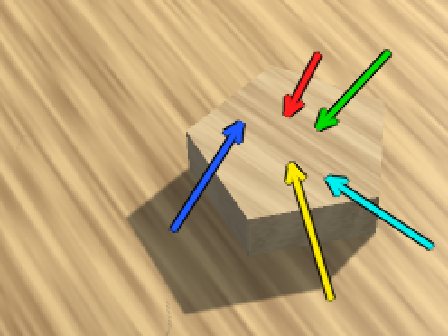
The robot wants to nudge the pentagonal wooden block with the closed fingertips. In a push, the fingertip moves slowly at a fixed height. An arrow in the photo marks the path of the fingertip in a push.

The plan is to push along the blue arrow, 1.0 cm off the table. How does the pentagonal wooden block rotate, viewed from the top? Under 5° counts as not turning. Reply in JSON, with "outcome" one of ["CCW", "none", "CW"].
{"outcome": "CW"}
